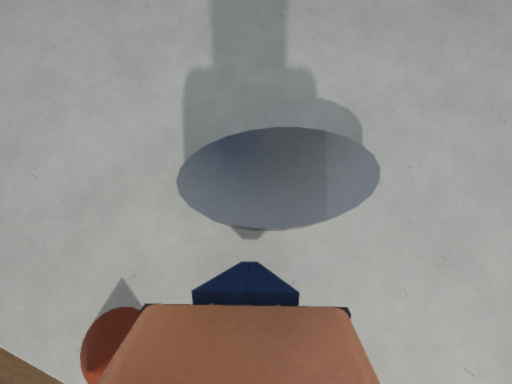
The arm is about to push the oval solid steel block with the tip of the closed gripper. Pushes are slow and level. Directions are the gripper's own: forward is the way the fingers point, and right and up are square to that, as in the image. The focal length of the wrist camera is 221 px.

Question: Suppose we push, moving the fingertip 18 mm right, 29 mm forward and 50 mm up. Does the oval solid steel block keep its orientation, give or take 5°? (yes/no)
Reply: yes

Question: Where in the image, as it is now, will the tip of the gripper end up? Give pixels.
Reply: (272, 191)
